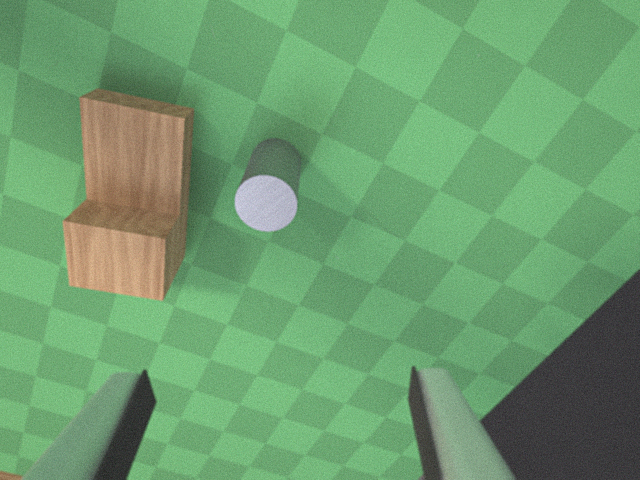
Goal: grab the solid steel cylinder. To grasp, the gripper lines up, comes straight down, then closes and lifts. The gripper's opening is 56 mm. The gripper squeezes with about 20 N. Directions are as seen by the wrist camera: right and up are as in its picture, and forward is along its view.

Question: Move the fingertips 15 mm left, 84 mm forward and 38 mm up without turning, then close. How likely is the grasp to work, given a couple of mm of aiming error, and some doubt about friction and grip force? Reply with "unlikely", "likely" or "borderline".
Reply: borderline

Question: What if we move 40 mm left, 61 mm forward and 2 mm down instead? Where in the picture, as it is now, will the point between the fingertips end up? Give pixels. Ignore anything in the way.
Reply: (184, 333)

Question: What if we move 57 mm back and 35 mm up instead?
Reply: (219, 201)

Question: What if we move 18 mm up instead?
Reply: (280, 299)

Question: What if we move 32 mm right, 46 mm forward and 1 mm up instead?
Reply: (393, 334)

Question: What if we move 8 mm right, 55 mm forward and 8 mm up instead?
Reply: (319, 306)

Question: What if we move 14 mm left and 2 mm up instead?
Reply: (216, 376)
